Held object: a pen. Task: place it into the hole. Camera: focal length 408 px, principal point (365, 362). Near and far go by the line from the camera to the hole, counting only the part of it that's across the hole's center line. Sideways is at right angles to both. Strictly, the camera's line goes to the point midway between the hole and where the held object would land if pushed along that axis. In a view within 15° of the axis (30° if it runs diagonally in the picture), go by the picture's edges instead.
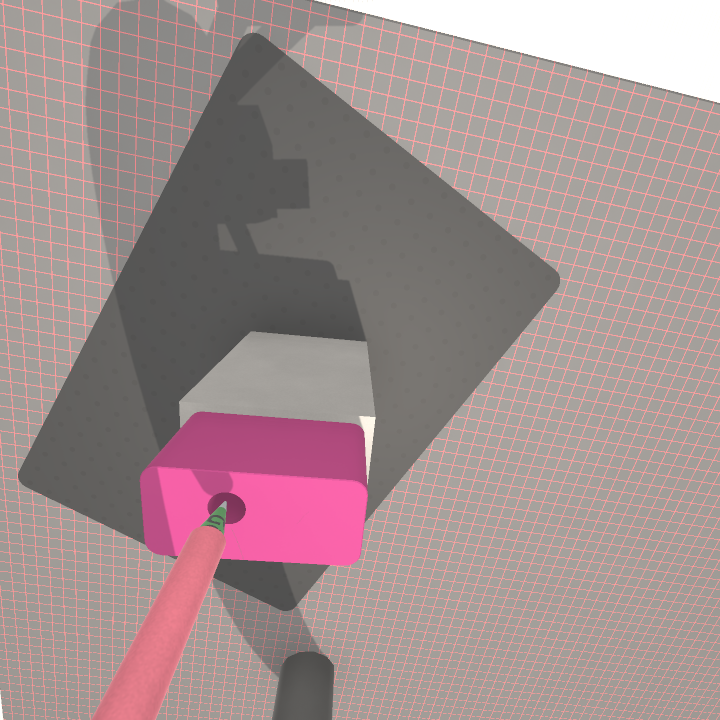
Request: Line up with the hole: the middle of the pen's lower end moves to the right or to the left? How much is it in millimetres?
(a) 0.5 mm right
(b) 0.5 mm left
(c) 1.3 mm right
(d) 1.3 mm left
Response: c
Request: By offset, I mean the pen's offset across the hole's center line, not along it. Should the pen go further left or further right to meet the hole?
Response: right
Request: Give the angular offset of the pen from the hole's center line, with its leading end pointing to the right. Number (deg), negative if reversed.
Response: -0.2
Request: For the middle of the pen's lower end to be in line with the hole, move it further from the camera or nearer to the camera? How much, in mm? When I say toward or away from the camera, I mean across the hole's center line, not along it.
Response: further, 3.1 mm
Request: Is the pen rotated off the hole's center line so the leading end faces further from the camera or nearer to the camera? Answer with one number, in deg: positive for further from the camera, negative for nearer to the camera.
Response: 0.1
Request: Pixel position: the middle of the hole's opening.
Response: (226, 508)
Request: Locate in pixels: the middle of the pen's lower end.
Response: (225, 502)
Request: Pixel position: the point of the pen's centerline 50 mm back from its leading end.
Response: (159, 643)
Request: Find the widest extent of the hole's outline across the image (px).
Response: 39 px
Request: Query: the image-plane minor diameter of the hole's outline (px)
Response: 31 px
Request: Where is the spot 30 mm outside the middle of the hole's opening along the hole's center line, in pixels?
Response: (194, 578)
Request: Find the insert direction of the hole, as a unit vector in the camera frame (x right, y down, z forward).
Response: [-0.03, -0.31, 0.95]
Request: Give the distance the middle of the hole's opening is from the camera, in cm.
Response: 15.8 cm
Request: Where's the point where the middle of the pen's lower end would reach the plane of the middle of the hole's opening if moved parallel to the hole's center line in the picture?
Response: (226, 500)
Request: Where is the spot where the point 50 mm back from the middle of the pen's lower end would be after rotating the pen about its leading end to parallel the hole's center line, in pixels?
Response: (158, 643)
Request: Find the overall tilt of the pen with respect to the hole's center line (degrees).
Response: 0.3 degrees
